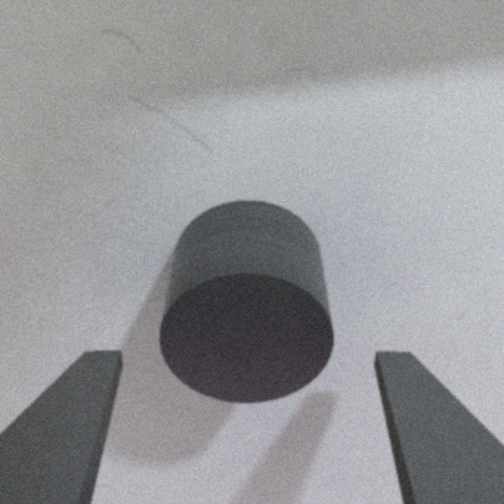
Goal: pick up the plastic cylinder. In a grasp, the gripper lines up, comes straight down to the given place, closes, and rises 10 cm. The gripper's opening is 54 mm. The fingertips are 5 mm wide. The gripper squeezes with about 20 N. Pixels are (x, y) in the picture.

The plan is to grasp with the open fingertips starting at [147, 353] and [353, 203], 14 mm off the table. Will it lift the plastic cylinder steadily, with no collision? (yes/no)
yes
